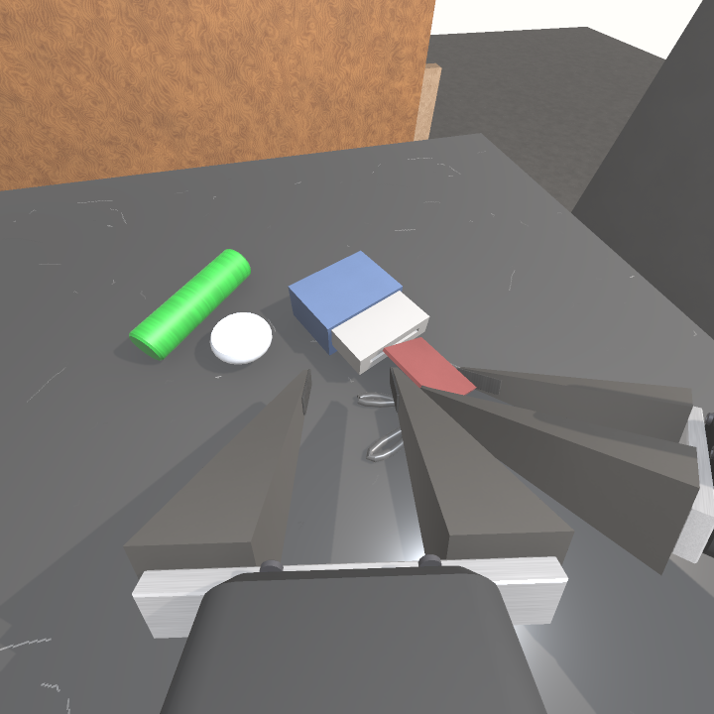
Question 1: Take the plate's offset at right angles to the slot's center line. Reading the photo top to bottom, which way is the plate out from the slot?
Toward the top

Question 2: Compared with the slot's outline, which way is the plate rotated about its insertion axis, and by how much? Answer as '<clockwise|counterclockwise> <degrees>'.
clockwise 26.2

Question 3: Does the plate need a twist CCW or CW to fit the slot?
It needs a 26.2° twist CCW.

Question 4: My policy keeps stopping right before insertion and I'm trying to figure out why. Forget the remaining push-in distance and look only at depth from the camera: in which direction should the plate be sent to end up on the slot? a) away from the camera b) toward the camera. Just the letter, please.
b

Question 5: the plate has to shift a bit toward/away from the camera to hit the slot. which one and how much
toward, 3.2 mm
